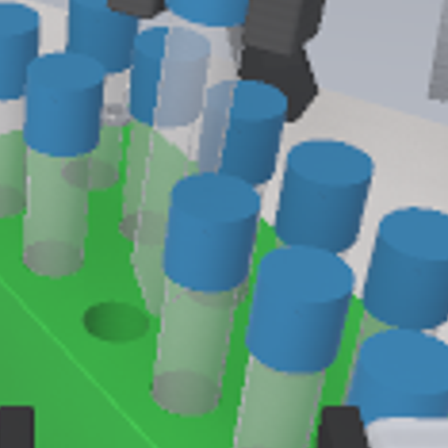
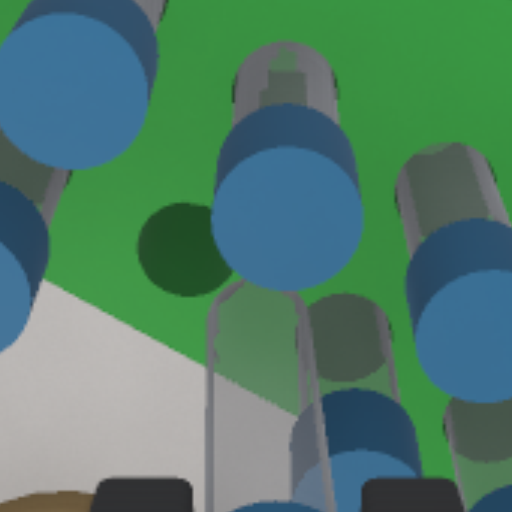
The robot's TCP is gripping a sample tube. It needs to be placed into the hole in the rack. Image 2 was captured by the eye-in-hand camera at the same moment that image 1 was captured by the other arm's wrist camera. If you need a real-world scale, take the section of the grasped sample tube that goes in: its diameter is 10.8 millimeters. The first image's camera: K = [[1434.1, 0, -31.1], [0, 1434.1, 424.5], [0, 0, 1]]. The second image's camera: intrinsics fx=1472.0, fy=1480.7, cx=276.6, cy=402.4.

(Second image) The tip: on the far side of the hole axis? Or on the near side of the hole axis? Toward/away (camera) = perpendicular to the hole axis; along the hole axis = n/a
Far side

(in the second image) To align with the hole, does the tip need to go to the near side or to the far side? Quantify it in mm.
1 mm to the near side

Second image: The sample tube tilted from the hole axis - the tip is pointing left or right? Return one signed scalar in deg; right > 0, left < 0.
-2

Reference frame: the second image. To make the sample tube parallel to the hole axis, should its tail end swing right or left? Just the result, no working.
Left

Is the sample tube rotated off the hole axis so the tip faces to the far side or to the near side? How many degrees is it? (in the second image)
0°

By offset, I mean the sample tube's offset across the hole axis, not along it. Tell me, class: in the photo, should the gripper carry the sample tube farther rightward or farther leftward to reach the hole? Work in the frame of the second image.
It should carry it farther leftward.
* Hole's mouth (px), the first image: [115, 321]
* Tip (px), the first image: [157, 311]
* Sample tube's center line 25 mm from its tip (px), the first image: [179, 183]
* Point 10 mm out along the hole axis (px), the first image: [121, 274]
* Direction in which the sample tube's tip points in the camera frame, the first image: [-0.05, 0.73, 0.68]
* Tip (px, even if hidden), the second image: [255, 287]
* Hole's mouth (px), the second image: [187, 250]
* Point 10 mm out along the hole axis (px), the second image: [182, 285]
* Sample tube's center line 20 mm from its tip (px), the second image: [261, 369]
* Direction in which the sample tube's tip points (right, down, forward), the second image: [-0.04, -0.47, 0.88]
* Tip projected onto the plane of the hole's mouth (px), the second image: [256, 264]
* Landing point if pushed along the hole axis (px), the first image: [153, 341]

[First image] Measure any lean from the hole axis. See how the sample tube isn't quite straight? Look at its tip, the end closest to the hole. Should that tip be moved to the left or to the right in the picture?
Right

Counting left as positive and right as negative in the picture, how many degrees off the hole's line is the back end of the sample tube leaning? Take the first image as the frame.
-2°

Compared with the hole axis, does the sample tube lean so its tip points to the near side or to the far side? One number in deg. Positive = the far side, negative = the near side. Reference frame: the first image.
1
